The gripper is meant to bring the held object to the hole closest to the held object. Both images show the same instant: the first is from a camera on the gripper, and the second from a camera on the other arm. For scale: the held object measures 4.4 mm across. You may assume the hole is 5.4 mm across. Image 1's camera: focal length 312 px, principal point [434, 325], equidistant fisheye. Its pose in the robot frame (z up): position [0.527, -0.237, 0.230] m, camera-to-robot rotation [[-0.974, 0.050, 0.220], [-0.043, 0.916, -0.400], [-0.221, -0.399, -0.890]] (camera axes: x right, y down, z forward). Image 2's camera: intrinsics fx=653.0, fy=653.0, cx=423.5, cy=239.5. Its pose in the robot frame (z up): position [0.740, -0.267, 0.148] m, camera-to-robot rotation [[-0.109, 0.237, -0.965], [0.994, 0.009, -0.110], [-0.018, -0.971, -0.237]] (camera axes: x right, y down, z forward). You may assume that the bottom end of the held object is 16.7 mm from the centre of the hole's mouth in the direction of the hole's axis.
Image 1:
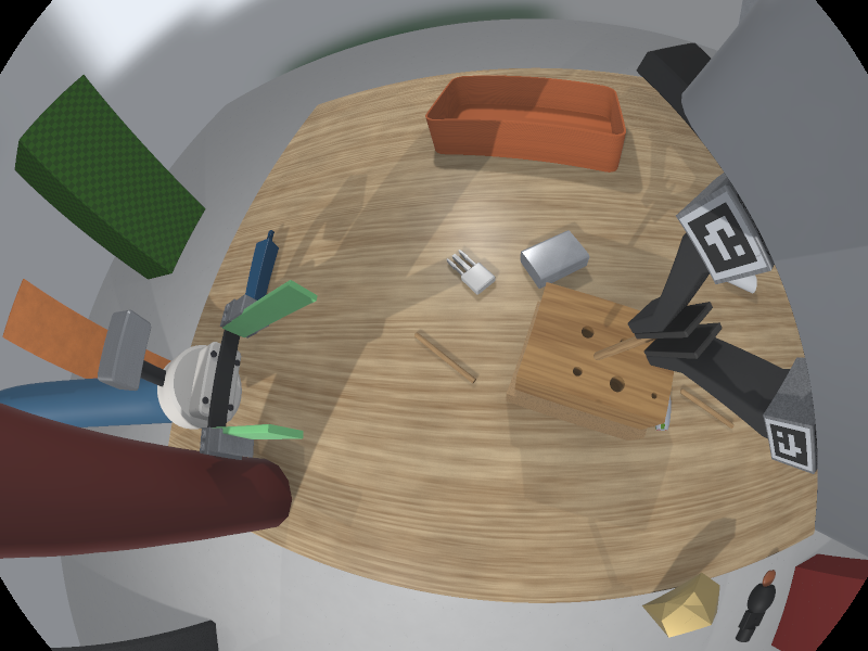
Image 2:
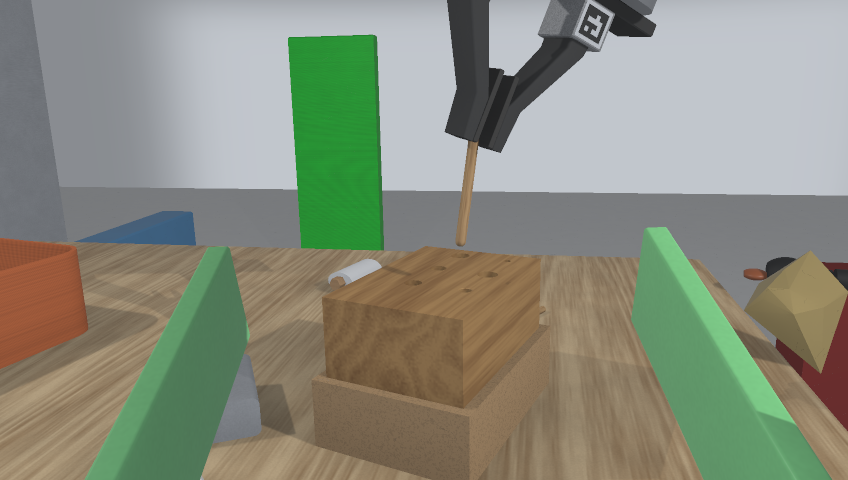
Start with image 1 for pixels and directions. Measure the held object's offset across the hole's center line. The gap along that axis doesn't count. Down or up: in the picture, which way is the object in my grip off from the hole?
up

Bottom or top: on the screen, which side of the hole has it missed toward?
top

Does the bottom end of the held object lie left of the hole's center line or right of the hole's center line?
Right

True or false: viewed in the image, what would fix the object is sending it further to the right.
False

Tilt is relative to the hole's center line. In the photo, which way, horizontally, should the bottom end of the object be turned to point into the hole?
Right

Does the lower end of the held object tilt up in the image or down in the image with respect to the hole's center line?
Up

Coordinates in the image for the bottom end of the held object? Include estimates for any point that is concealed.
[595, 356]

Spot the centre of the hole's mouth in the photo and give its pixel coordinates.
[577, 371]

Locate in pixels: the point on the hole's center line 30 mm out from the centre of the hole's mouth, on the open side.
[591, 353]

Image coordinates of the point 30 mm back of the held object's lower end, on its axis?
[633, 342]

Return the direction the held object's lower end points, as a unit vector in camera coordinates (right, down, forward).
[-0.10, 0.29, 0.95]

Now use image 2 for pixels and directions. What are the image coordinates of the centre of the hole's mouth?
[465, 290]

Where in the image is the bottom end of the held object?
[459, 246]

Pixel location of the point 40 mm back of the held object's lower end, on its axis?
[472, 150]

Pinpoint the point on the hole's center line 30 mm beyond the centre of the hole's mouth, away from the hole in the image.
[464, 217]

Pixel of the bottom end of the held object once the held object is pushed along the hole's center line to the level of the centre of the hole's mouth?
[460, 285]

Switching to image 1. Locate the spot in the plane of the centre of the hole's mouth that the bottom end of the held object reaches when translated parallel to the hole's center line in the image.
[587, 366]
